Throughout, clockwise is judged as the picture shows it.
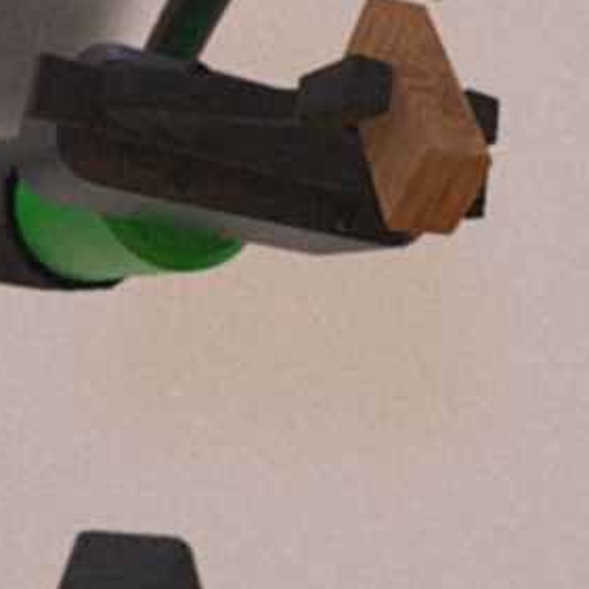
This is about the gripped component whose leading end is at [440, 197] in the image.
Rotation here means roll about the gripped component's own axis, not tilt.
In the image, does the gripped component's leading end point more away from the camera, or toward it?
Toward

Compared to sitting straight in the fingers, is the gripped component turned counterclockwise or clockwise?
Counterclockwise

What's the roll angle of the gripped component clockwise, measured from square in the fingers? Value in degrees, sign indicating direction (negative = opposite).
-10
